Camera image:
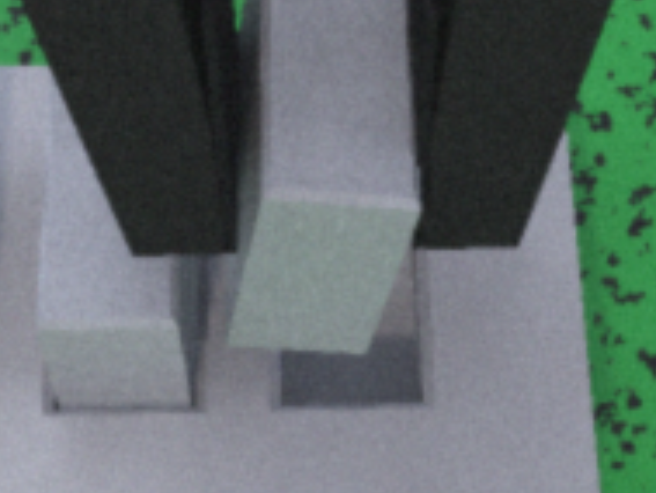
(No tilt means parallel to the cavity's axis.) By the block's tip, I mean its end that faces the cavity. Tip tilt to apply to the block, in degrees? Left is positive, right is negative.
-10°
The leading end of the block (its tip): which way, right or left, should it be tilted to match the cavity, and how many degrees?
Right, 10°
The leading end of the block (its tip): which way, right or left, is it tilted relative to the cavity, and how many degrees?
Left, 10°
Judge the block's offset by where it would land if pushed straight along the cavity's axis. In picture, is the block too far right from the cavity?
No
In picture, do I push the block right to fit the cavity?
Yes
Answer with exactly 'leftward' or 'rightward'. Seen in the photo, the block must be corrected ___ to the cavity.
rightward
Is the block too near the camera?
Yes
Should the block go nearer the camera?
No
